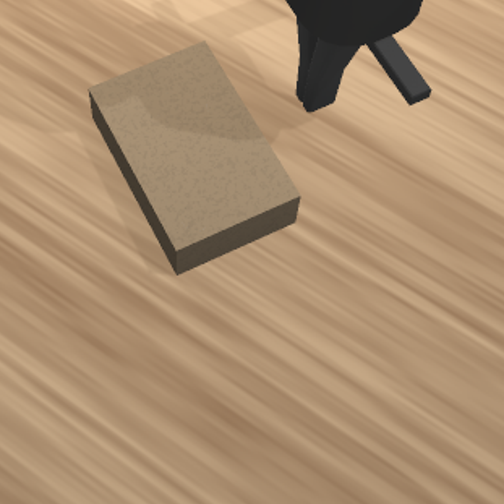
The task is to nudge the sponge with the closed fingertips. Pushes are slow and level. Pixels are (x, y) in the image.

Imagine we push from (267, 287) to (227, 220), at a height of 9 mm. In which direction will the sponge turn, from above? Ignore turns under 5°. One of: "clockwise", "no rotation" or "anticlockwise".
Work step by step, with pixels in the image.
In the image, it goes mostly up.
The center of mass is at (191, 154). Projected to the push's height, it's at (191, 159).
The push's line passes through the center of mass.
Pushing up, through the center of mass, slides it with almost no turn.
Answer: no rotation
